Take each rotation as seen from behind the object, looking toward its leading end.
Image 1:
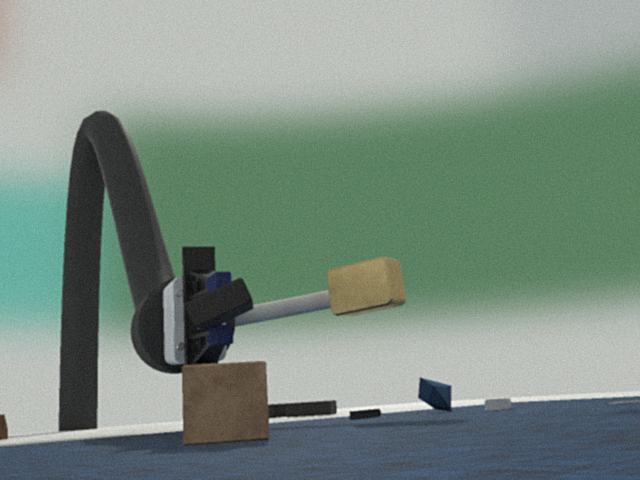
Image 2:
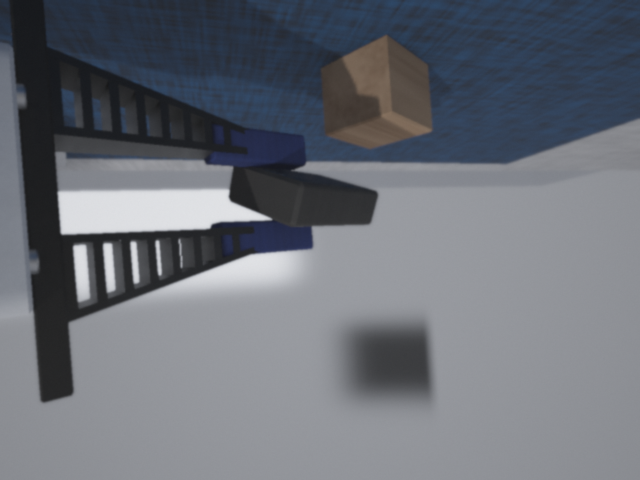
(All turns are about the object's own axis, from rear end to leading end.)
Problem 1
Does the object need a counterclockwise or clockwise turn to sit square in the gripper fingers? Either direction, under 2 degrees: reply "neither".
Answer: counterclockwise
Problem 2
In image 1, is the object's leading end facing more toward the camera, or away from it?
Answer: toward
